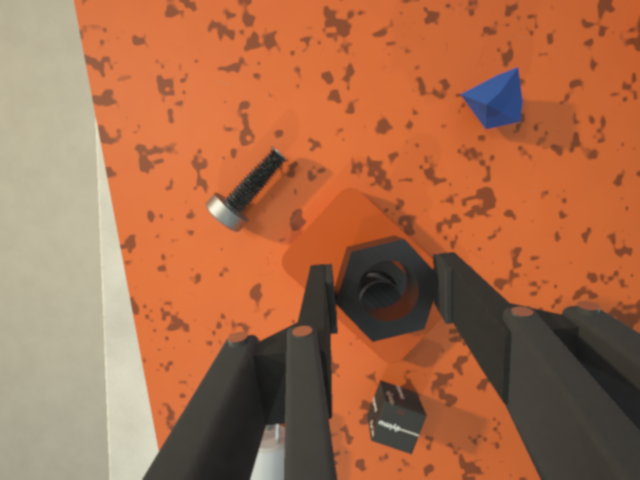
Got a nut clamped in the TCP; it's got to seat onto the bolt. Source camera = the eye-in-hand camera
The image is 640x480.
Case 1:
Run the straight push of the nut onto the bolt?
No. Swing the nut's tail end 4° to the left, pivoting on its leading end. Shift the nut 3 mm to the right and 13 mm toward the bottom of the picture. Then guide it straight on.
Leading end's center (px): [379, 281]
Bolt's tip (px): [381, 302]
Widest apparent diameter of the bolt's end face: 42 px
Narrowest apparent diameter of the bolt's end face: 41 px
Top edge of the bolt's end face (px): [381, 282]
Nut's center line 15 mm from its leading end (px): [387, 289]
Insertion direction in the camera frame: [0.01, -0.09, 1.00]
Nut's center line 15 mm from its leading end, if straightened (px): [384, 289]
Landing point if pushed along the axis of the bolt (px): [374, 273]
